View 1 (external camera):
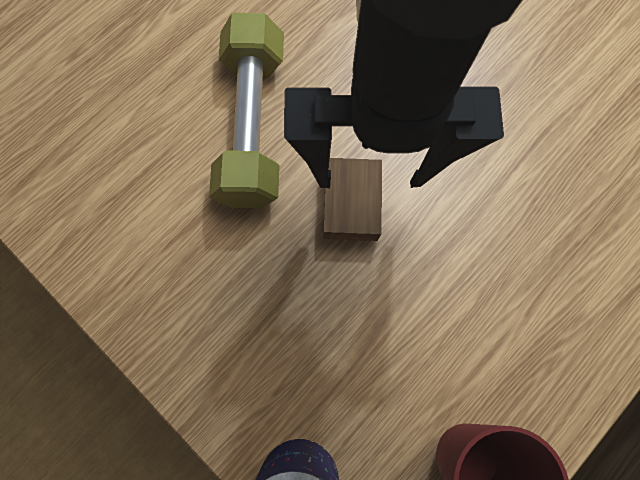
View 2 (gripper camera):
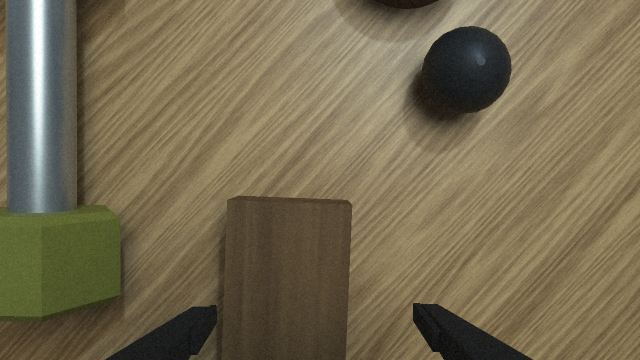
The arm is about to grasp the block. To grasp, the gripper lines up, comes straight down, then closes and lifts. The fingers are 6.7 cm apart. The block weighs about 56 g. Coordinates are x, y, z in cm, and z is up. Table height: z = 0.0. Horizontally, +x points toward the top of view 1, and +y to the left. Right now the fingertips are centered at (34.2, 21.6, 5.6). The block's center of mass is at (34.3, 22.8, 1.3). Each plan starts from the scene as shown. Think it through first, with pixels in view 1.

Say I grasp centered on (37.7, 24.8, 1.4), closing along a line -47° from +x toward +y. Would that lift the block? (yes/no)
Open fingertips: (303, 187) and (355, 141)
Their height above the table: 1.4 cm
Way in: clear.
The fingers overlap it by 1.2 cm from their tips.
They meet a corner or a slope.
That's too steep for friction to hold.
Answer: no

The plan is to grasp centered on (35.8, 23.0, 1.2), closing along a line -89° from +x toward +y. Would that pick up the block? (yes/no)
Open fingertips: (313, 184) and (385, 183)
Their height above the table: 1.2 cm
Way in: clear.
The fingers overlap it by 1.4 cm from their tips.
Width at the pads: 5.0 cm
Once gripped, the pads press on it head-on.
Weight: about 56 g
Center of mass: (352, 199), 1.6 cm horizontally from the middle of where it's gripped
The pads can hold that.
Answer: yes

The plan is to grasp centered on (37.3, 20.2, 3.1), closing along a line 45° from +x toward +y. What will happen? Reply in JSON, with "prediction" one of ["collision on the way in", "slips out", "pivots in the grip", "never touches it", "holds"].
Open fingertips: (355, 137) and (409, 186)
Their height above the table: 3.1 cm
Way in: clear.
Between the pads: nothing. They close 0.4 cm short of it.
Answer: {"prediction": "never touches it"}
